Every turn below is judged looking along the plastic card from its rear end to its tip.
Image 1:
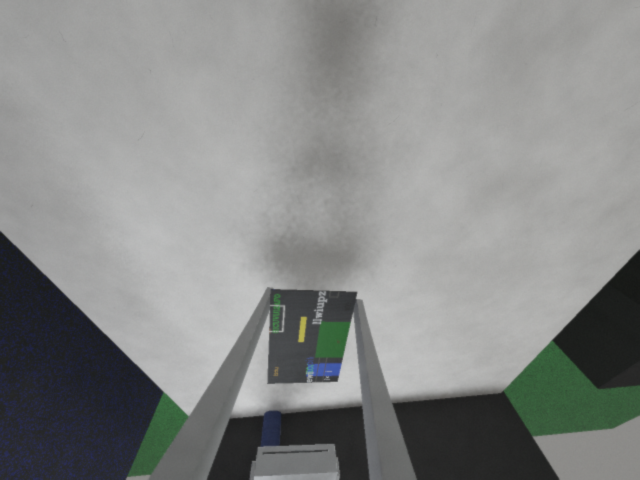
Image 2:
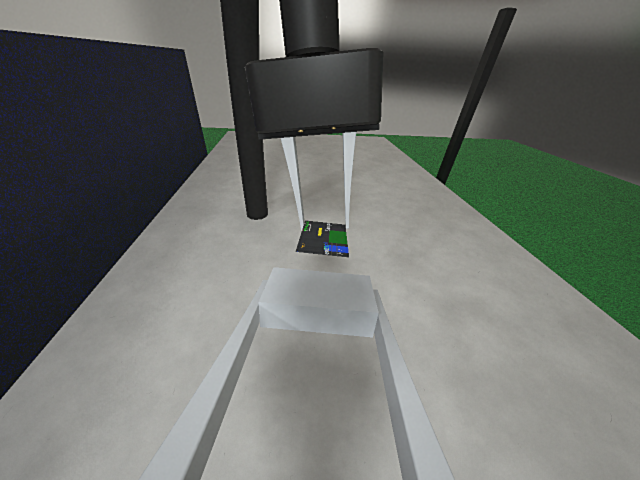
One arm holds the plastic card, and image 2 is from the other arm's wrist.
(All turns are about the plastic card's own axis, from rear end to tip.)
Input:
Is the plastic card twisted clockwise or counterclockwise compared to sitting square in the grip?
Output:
Counterclockwise
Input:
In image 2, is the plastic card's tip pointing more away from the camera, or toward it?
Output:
Toward
